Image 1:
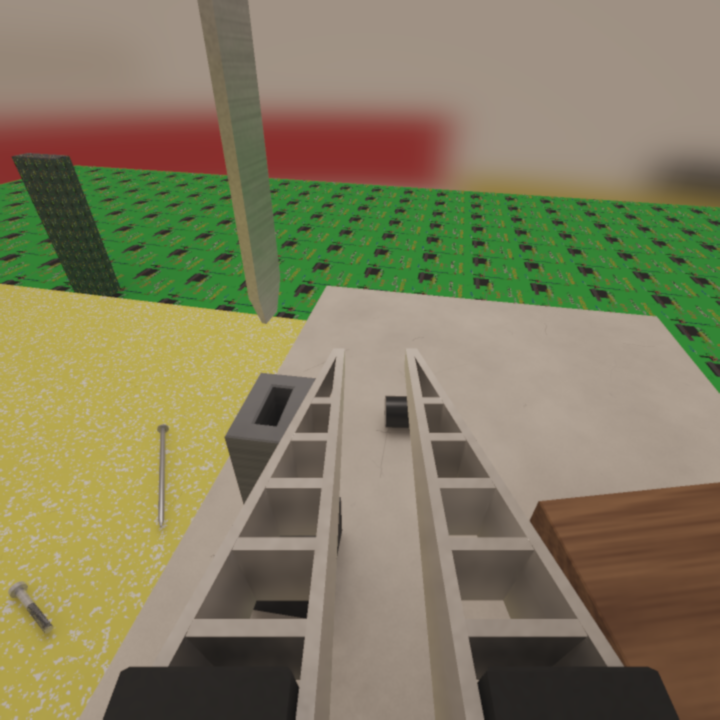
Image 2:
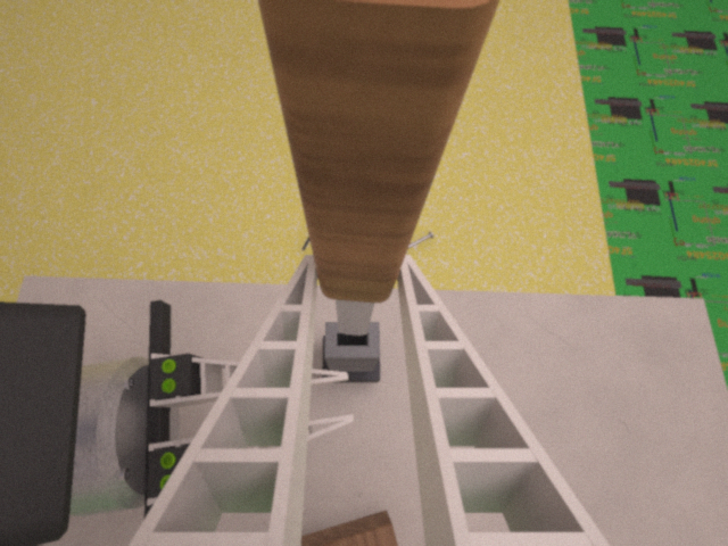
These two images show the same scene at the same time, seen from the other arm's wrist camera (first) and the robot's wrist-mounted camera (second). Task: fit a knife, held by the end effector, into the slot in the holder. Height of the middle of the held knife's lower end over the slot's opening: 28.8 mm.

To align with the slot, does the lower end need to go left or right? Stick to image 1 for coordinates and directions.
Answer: Left
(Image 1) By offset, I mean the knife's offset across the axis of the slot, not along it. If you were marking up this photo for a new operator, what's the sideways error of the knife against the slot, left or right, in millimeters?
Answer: Right, 2.2 mm
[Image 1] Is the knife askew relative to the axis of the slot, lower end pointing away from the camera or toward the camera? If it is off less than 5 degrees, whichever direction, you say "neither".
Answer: neither
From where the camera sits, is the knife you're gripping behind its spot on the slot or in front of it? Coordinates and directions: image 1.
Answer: In front
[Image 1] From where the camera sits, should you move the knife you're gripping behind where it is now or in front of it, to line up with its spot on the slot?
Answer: Behind
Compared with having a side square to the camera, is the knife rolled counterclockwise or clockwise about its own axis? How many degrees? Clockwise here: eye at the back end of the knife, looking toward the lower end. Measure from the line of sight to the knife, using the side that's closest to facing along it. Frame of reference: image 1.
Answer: Clockwise, 28 degrees
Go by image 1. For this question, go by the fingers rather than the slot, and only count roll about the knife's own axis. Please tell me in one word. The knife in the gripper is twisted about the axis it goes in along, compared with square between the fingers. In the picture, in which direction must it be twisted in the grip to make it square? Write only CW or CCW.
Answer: CCW
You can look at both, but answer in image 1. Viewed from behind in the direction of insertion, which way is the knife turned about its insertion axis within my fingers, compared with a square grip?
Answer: Clockwise
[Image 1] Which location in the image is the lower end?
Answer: (269, 317)
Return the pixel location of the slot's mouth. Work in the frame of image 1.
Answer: (274, 404)
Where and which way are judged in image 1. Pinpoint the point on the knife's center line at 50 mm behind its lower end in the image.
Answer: (232, 54)
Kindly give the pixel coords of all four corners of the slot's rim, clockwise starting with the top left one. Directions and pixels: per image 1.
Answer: (272, 385), (293, 387), (276, 425), (253, 422)
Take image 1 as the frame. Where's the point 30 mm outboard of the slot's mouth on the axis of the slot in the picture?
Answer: (259, 311)
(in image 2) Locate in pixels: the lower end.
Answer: (352, 333)
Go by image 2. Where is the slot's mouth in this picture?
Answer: (352, 339)
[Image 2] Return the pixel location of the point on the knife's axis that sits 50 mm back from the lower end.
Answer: (354, 304)
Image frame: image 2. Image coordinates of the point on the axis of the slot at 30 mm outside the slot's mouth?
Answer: (353, 327)
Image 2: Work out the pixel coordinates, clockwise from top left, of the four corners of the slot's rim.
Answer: (336, 332), (368, 332), (368, 345), (336, 345)
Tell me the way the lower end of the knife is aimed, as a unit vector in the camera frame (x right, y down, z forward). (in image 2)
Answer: [0.00, 0.33, 0.95]
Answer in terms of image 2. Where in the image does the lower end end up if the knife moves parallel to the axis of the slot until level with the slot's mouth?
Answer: (352, 344)
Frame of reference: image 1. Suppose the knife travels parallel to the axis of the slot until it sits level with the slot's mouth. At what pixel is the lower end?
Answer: (282, 405)
